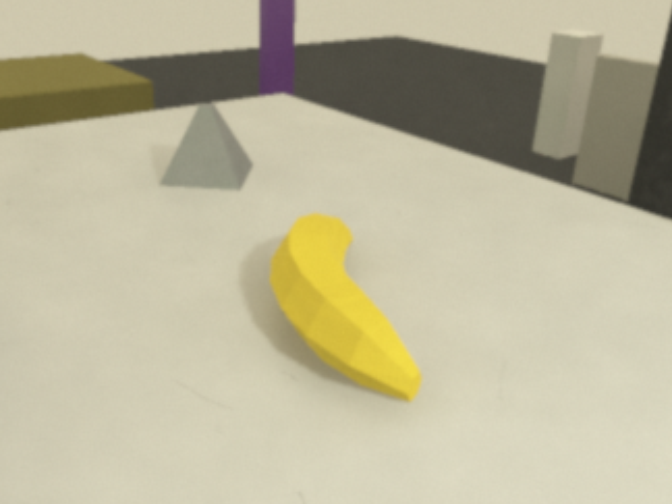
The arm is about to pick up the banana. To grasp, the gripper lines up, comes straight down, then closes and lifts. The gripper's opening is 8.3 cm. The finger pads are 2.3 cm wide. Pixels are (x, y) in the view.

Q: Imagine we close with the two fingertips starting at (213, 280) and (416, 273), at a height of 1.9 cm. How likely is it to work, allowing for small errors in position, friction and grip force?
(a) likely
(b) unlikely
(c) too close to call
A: c
